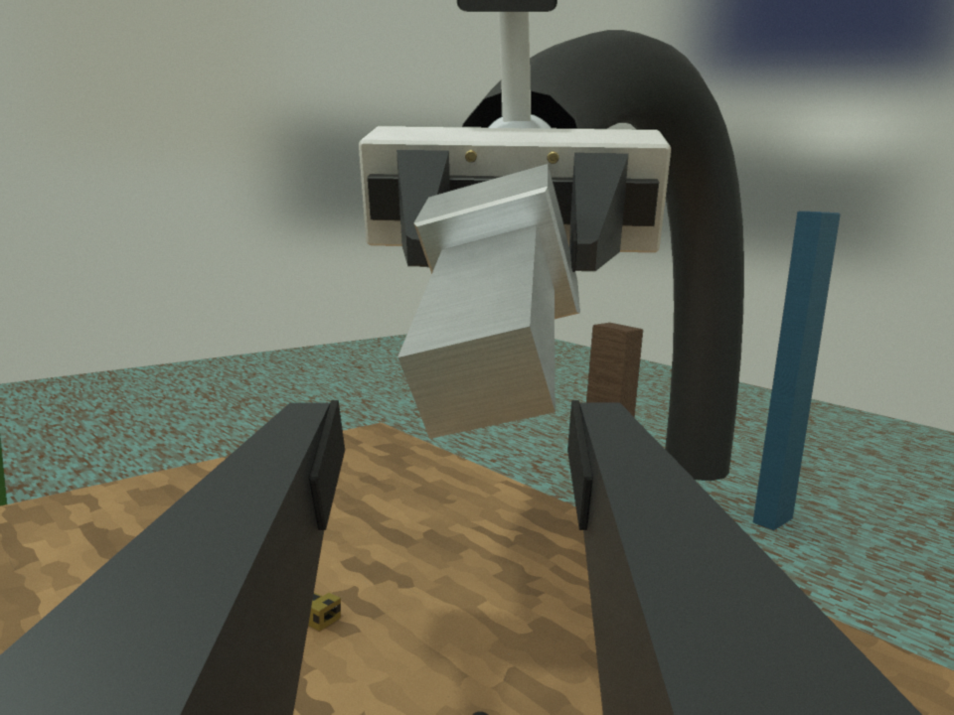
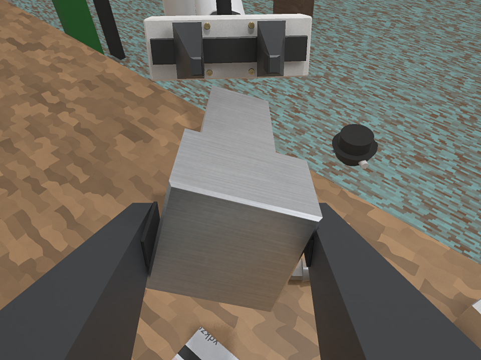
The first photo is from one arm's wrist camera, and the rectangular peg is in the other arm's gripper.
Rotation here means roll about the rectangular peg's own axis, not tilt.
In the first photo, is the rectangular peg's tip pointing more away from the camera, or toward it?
Toward

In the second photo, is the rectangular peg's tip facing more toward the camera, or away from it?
Away

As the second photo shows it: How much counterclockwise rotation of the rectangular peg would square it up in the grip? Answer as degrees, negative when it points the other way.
16.7

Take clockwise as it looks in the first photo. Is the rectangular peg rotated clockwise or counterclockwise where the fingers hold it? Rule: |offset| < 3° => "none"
Counterclockwise
